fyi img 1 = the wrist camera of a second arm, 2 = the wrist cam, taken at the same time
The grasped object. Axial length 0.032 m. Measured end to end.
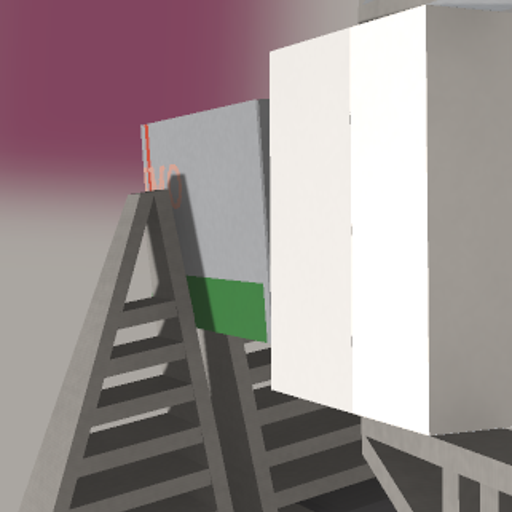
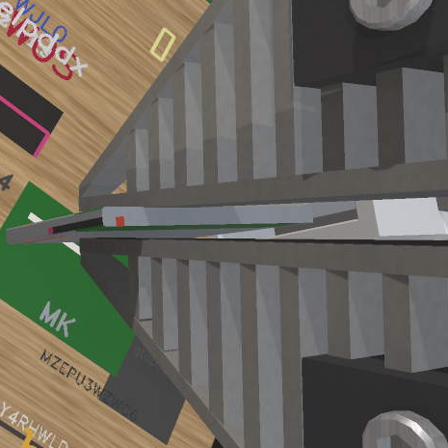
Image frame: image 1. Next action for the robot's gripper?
Twist the grasped object 4° counterclockwise, as seen from its rear end. Then push it straight in.
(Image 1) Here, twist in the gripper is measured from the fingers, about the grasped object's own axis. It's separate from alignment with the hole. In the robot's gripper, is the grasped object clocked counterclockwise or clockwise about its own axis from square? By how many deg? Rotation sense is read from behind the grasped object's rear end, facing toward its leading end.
5° counterclockwise
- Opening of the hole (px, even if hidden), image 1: (311, 220)
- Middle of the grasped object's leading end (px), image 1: (274, 221)
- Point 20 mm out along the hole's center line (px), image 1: (220, 220)
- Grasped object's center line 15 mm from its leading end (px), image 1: (211, 221)
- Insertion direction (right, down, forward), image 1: [0.43, -0.02, -0.90]
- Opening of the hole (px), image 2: (279, 223)
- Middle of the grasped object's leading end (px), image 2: (242, 224)
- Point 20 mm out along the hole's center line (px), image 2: (172, 225)
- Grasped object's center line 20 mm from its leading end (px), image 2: (128, 226)
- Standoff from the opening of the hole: 7 mm
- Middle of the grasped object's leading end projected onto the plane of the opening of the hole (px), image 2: (279, 223)
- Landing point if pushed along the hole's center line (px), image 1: (311, 221)
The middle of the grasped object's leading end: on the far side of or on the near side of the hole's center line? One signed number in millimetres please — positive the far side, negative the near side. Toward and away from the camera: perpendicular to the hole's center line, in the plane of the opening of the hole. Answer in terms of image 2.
0
